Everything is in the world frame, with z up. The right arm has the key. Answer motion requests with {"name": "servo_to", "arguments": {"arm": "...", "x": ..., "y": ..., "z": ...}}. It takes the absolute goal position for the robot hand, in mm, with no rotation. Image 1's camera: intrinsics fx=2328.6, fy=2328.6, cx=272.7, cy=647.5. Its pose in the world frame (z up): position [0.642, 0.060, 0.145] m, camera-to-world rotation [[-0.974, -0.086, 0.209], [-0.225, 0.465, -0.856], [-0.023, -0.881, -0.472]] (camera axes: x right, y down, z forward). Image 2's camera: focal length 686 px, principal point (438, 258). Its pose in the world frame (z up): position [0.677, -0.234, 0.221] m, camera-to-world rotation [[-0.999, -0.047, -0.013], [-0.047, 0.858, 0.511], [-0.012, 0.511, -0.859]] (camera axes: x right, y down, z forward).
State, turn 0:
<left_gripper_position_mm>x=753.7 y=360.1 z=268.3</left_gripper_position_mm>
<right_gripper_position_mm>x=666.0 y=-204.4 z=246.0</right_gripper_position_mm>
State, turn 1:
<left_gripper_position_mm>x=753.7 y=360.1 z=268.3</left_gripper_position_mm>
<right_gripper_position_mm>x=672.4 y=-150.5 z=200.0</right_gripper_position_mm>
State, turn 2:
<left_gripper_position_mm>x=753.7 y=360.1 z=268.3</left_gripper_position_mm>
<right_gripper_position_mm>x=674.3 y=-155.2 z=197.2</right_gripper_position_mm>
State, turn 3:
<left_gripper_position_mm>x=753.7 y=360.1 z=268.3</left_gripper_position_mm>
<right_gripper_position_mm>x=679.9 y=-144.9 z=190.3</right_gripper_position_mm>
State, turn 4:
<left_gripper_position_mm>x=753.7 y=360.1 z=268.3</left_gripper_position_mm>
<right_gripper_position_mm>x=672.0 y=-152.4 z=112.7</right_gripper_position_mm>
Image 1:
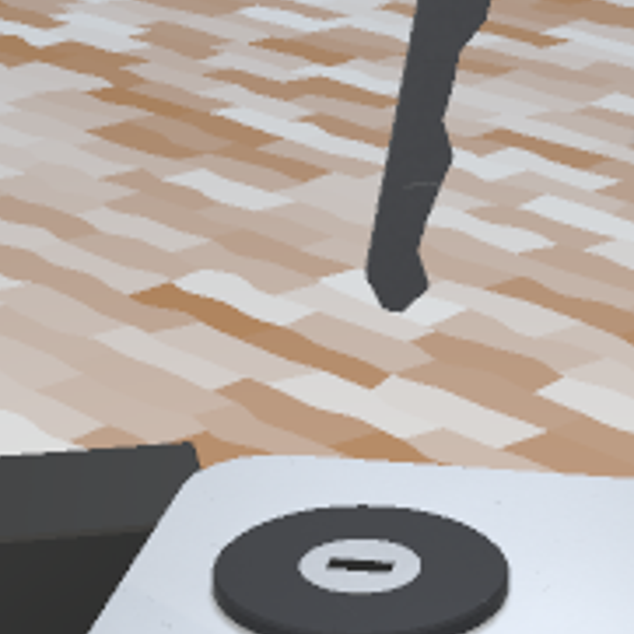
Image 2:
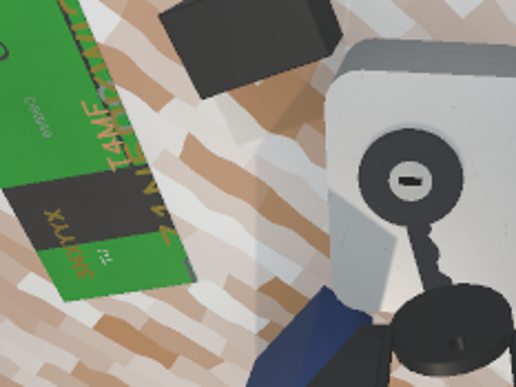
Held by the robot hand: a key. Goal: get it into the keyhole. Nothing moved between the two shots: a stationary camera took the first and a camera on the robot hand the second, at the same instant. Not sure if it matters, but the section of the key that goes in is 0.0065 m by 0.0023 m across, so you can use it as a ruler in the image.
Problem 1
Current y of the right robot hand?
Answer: -152.4 mm

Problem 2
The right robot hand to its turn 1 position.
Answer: {"name": "servo_to", "arguments": {"arm": "right", "x": 672.4, "y": -150.5, "z": 200.0}}
